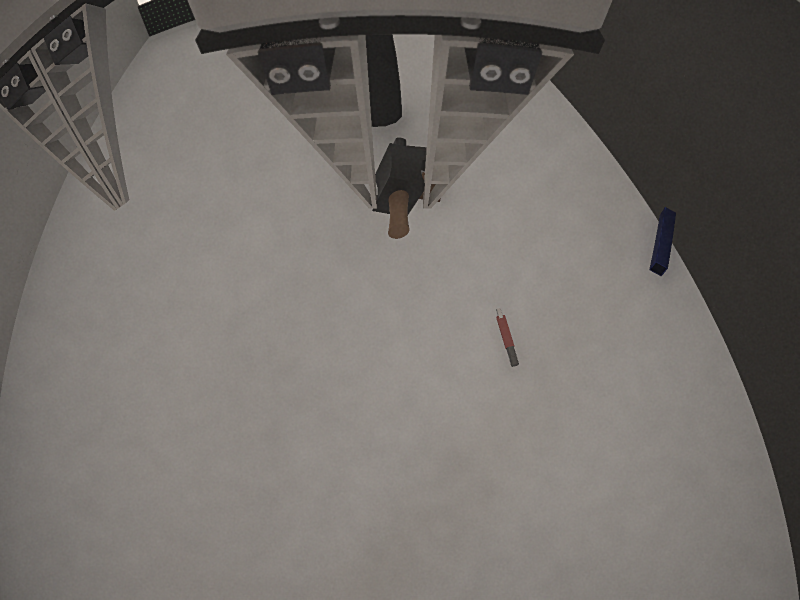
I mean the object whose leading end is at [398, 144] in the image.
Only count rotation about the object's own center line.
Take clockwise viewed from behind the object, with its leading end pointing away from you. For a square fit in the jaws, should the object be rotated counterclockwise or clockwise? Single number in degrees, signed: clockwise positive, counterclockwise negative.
-19
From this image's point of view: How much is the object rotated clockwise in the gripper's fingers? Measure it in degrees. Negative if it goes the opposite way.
+19
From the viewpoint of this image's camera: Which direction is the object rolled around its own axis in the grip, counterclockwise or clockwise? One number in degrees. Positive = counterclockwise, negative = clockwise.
-19
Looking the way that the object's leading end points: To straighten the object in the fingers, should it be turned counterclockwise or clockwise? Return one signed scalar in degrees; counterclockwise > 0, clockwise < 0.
+19
